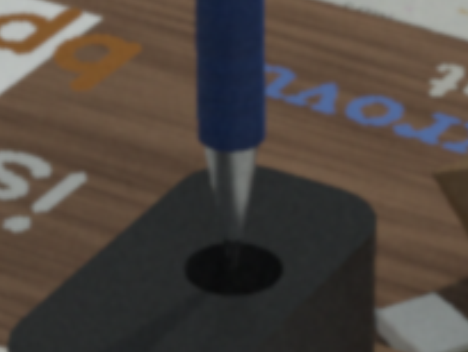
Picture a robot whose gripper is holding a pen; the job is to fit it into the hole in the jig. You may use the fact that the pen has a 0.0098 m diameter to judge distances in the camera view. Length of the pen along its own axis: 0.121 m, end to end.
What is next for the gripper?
It's lined up and straight, so push it straight in.
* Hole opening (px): (233, 268)
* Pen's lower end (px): (232, 267)
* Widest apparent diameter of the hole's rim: 99 px
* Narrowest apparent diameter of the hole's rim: 54 px
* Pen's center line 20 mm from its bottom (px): (231, 149)
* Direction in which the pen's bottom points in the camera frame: [0.03, 0.91, 0.42]
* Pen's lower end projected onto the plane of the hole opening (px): (233, 273)
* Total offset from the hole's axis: 1.3 mm
